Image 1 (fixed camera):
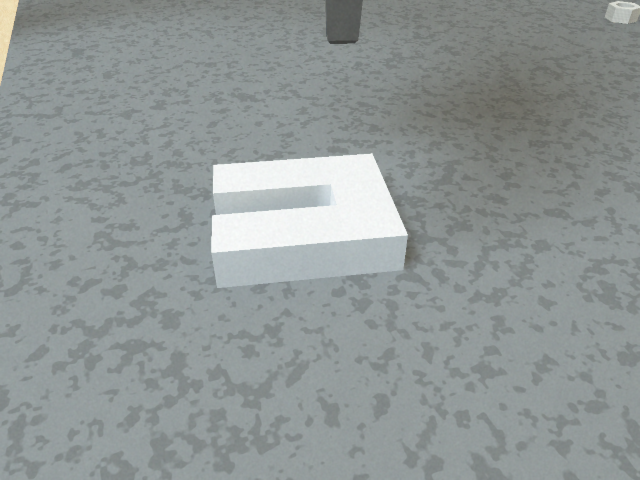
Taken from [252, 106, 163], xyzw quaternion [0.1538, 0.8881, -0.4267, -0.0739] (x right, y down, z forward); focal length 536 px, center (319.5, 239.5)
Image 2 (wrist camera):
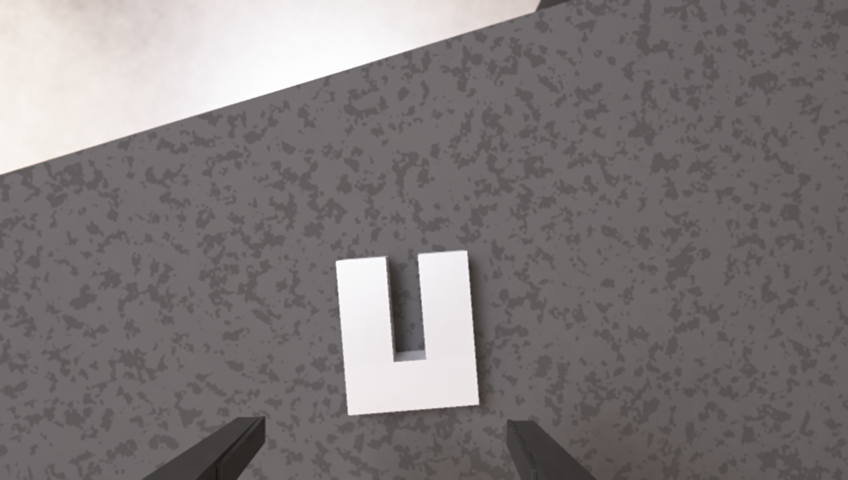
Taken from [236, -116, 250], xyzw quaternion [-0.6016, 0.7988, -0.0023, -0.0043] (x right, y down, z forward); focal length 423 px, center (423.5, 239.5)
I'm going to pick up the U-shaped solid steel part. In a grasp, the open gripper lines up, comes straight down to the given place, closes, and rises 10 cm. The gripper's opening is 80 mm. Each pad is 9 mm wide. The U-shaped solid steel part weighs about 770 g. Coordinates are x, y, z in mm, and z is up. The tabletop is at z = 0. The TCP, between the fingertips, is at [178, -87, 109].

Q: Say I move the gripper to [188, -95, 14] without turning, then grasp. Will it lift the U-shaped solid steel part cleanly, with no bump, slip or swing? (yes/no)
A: yes

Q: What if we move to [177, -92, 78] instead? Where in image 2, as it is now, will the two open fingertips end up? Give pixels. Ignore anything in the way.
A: [305, 396] and [503, 398]
